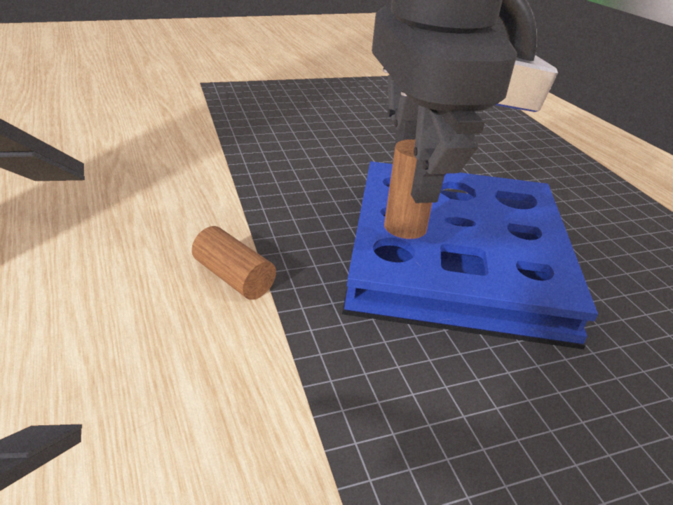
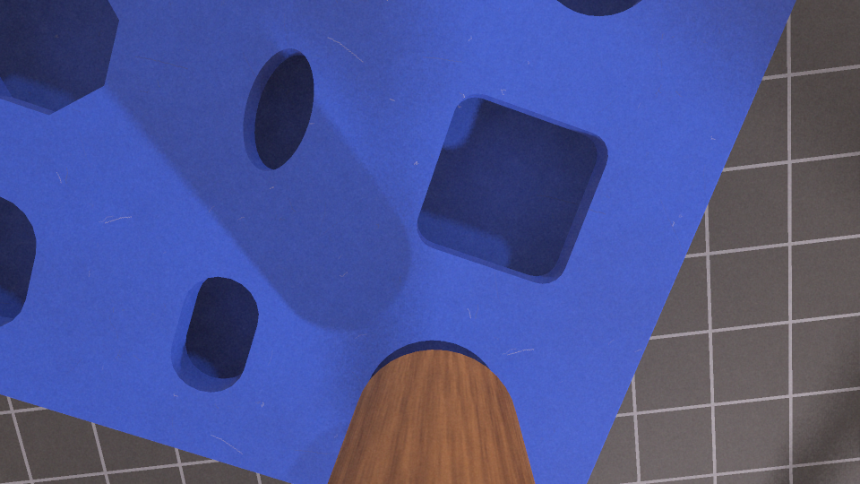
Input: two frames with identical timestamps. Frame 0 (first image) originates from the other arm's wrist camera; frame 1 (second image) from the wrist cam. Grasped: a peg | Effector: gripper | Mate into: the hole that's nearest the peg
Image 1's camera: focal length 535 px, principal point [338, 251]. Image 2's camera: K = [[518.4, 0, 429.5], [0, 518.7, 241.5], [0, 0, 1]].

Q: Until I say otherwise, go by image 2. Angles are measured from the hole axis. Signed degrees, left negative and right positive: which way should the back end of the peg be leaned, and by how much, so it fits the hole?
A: +2°
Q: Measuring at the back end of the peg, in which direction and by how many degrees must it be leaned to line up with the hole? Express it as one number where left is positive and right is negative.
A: -2°
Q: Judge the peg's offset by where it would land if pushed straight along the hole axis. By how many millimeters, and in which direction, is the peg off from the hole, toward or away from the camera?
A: 4.8 mm toward the camera
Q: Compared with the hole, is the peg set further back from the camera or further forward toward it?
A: Further forward
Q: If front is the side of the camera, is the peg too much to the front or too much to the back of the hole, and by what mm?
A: Too much to the front, 4.8 mm.
